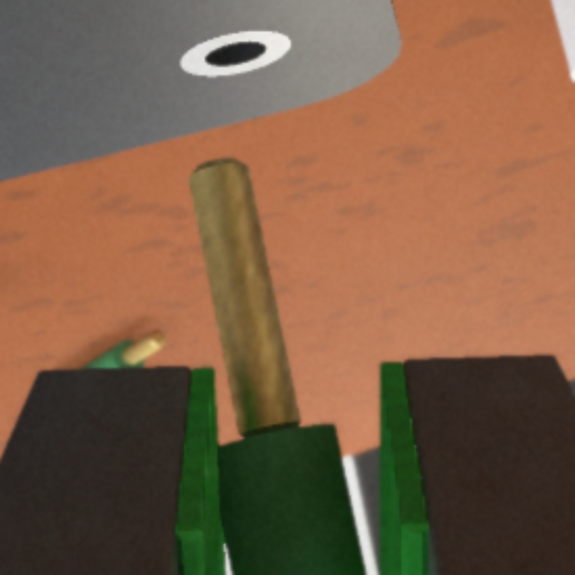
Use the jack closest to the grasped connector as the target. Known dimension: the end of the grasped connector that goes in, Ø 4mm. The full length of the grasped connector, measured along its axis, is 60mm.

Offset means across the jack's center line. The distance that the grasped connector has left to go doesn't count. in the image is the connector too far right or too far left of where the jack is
too far left
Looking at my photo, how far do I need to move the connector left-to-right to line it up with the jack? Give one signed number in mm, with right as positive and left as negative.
+3 mm
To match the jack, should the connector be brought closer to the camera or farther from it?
Farther
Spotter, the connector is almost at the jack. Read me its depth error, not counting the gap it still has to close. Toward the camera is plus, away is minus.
+2 mm
